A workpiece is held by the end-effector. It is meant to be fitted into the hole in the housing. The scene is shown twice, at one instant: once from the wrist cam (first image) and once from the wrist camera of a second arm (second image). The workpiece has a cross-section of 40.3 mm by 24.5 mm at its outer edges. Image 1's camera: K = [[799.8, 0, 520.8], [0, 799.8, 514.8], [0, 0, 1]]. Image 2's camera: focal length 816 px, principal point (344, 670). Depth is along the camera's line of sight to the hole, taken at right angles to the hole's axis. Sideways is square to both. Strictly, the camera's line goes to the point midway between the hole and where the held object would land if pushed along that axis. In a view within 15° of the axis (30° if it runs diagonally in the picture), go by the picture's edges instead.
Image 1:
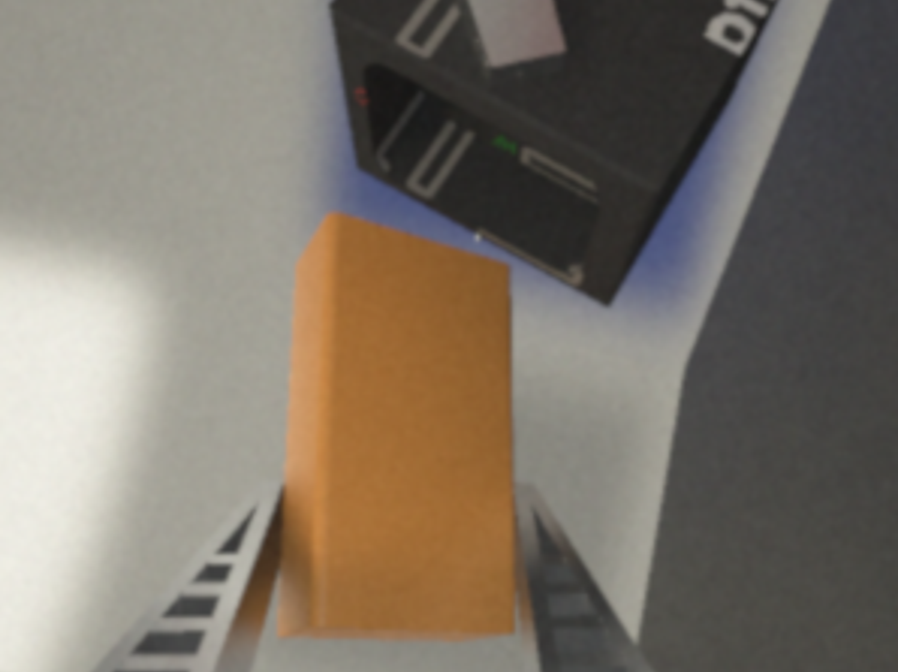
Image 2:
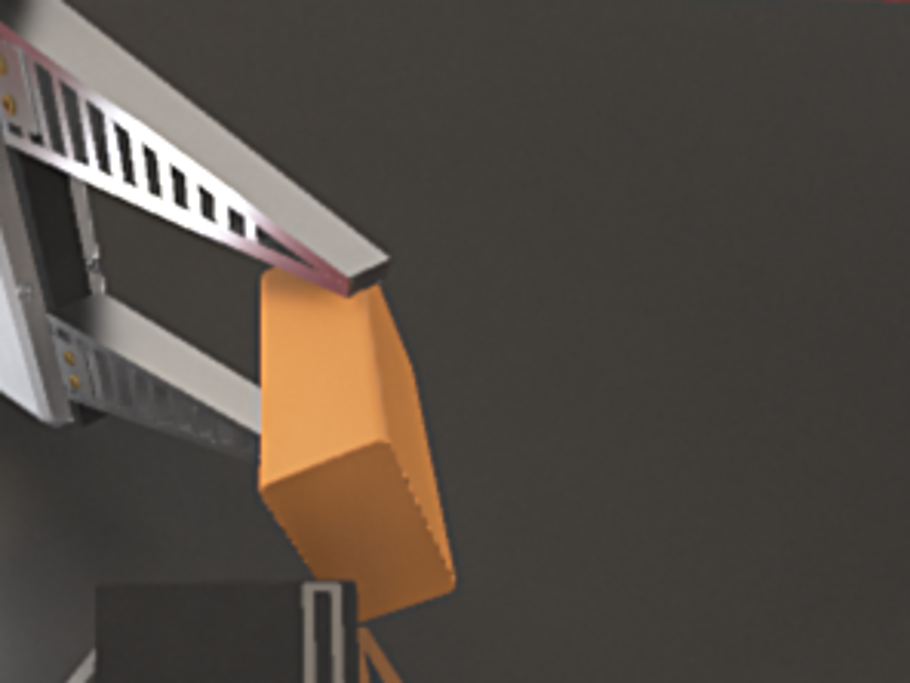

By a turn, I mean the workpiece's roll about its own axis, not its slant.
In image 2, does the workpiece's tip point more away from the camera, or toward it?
Toward
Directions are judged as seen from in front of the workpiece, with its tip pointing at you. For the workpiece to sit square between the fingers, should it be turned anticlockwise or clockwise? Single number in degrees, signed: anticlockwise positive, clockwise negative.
-26
